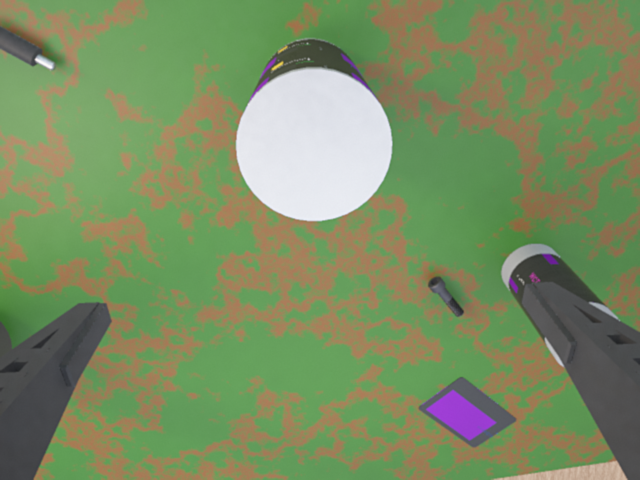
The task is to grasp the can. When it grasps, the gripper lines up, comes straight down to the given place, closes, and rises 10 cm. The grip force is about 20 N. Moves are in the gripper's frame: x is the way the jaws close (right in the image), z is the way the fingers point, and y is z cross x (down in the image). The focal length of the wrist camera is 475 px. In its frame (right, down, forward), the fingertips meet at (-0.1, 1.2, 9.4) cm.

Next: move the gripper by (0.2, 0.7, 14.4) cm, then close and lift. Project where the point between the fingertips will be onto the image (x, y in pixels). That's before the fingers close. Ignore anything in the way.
(314, 134)

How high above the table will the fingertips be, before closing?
9.7 cm

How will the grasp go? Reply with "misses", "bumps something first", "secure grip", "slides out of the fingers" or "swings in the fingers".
secure grip
